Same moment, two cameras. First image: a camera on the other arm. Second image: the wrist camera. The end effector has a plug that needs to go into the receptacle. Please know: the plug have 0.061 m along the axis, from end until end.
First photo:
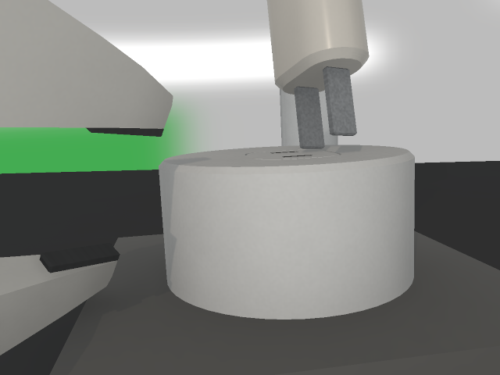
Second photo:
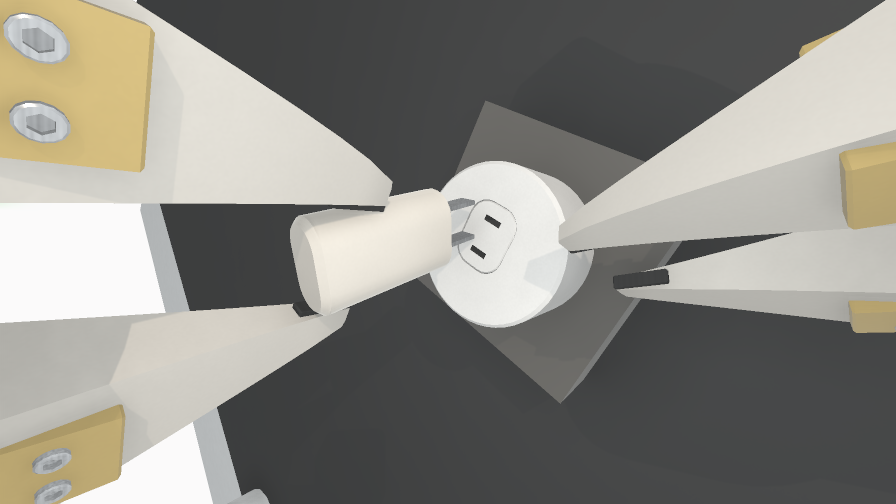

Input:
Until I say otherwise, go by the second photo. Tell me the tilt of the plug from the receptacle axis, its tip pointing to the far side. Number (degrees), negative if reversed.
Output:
-7
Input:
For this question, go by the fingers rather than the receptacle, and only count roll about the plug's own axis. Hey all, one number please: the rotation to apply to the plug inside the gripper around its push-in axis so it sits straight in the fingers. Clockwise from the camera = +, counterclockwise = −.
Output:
17°
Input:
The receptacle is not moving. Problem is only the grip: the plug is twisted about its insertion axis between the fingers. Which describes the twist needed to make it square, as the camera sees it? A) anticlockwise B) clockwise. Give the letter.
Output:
B
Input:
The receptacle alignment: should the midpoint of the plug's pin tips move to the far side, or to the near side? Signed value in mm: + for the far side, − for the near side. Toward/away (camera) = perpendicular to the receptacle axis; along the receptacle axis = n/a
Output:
-6
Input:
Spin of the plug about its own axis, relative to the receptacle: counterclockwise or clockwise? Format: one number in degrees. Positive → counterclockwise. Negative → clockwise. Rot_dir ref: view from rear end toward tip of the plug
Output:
17
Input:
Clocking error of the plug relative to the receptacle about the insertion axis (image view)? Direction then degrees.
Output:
CCW 17 deg
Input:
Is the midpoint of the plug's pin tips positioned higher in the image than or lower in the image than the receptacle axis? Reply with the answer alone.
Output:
higher
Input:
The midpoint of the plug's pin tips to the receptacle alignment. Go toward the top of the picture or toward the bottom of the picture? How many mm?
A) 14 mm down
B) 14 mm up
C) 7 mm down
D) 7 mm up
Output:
C
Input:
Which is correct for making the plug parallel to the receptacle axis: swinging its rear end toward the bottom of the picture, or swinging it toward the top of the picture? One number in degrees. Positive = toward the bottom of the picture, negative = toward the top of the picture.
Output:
-14
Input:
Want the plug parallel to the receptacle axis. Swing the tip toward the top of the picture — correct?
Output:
no
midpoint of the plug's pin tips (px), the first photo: [327, 142]
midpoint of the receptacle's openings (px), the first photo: [290, 154]
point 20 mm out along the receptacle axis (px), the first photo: [287, 68]
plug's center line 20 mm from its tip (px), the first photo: [318, 60]
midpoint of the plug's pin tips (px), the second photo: [468, 218]
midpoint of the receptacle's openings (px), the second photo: [485, 236]
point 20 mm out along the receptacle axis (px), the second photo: [451, 237]
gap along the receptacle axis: 3 mm
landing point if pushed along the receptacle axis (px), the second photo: [472, 218]
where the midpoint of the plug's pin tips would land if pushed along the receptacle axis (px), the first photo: [327, 153]
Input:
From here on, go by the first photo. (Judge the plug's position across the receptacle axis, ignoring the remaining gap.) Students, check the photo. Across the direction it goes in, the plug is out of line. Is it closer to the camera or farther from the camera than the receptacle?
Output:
Closer
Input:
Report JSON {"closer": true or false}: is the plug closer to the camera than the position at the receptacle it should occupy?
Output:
{"closer": true}
